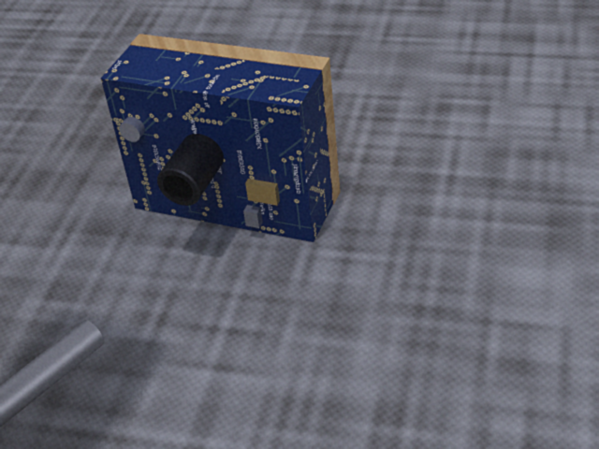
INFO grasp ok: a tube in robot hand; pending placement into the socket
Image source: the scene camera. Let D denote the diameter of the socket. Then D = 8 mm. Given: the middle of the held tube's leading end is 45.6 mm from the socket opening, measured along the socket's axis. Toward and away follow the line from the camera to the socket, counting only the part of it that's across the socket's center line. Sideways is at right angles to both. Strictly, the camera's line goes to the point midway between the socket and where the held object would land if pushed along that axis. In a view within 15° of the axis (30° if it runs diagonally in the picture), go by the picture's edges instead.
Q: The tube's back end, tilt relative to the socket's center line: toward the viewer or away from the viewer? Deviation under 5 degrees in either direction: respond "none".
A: Away
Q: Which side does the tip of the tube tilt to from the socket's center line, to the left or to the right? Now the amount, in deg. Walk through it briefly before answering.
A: Tip at (93, 332)
20 mm back along its center line: (17, 392)
If it were straight, that would be at (44, 405)
The difference has a component of 28.9 px to the left
At about 5.06 px/mm, that's 28.9 / 5.06 = 5.7 mm
Its back end leans asin(5.7 / 20) = 17° that way, so its tip points to the right
=> Right, 17 degrees
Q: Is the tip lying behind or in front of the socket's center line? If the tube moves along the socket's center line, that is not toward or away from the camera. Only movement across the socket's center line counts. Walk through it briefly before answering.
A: Tip at (93, 332), socket at (177, 188)
Gap along the axis ≈ 45.6 mm
Pushed straight in, it lands at (186, 197)
Its miss has a component of 2.8 px away from the viewer
Scale that way ≈ 2.68 px/mm
Offset = 2.8 / 2.68 = 1.0 mm
=> Behind
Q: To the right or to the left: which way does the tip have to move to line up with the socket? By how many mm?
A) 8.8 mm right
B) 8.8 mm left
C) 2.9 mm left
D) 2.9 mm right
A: C
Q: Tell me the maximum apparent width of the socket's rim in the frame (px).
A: 33 px
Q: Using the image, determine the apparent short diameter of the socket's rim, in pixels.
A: 21 px
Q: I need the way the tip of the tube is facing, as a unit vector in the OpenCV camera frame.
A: [0.65, -0.54, 0.53]
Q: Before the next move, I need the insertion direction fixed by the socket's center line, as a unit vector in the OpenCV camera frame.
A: [0.35, -0.65, 0.68]
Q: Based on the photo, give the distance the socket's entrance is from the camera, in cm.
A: 23.9 cm
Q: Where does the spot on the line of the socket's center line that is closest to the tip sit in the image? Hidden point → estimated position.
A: (83, 322)
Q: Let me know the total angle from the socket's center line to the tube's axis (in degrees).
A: 20 degrees
